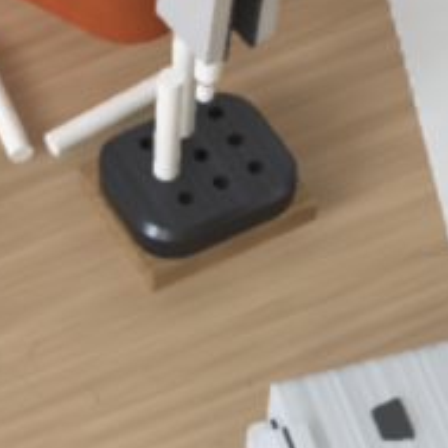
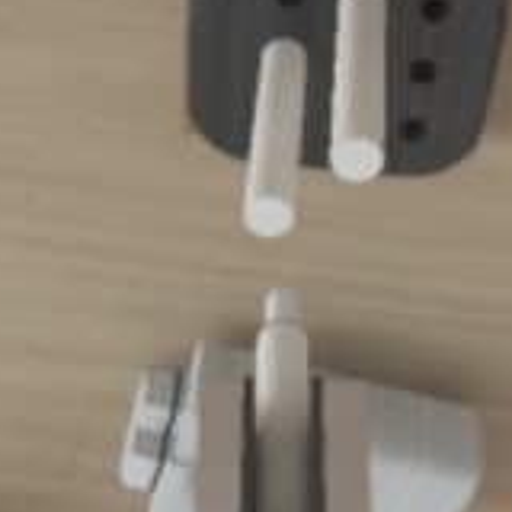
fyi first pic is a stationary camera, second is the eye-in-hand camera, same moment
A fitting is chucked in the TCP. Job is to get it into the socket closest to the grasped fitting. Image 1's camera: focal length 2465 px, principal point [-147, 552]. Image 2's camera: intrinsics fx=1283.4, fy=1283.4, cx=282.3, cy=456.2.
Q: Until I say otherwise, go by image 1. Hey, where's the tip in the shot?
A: [204, 95]
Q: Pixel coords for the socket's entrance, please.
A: [186, 198]
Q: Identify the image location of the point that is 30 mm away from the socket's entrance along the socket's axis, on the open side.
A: [190, 121]
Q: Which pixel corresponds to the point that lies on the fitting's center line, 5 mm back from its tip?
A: [206, 81]
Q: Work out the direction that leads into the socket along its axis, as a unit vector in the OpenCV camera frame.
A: [0.08, 0.49, 0.87]
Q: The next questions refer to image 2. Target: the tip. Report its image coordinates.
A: [282, 298]
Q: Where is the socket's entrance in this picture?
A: [279, 117]
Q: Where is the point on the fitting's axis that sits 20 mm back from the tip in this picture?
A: [282, 410]
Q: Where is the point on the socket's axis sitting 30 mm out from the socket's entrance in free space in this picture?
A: [266, 247]
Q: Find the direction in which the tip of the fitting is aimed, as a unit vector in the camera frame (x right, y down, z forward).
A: [0.00, -0.76, 0.65]
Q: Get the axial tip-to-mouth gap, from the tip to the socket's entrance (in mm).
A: 39 mm
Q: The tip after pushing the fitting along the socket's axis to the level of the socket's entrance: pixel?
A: [297, 124]
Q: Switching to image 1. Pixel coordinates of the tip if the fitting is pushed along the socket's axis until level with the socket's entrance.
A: [197, 196]
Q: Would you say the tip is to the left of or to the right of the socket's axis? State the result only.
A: Right
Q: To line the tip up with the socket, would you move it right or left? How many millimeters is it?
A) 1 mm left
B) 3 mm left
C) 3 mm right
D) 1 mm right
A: B
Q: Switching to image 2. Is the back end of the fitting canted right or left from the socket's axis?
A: Right
